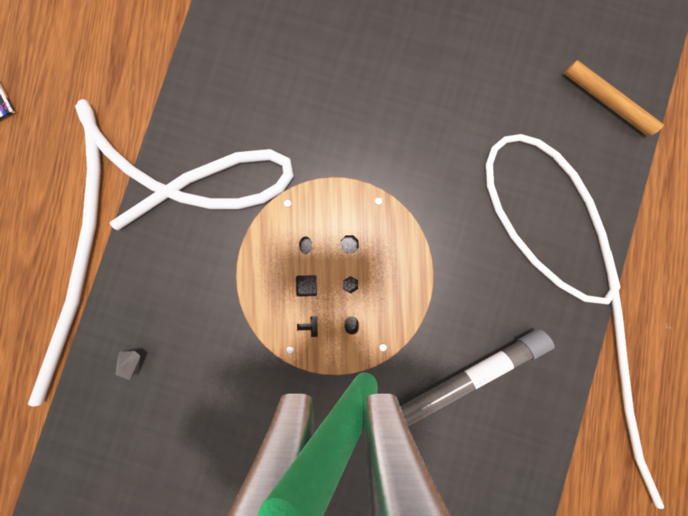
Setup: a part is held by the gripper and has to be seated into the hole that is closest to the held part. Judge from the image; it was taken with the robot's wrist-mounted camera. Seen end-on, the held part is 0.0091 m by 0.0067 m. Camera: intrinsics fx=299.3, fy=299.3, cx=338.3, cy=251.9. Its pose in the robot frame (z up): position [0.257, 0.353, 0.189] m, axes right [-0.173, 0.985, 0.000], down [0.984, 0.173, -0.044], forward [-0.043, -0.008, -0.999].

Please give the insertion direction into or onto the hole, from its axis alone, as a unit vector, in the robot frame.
[0.00, 0.00, -1.00]
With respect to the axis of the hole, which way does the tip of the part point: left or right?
Right
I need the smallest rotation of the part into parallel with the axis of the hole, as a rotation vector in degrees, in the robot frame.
[-18, -3, 0]
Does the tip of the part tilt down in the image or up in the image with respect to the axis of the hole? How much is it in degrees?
0 degrees
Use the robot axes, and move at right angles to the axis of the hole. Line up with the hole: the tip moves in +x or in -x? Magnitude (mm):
0.3 mm -x
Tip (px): [365, 388]
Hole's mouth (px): [351, 325]
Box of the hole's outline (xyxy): [344, 316, 358, 334]
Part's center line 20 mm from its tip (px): [345, 423]
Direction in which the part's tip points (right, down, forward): [0.31, 0.05, 0.95]
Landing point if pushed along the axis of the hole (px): [352, 326]
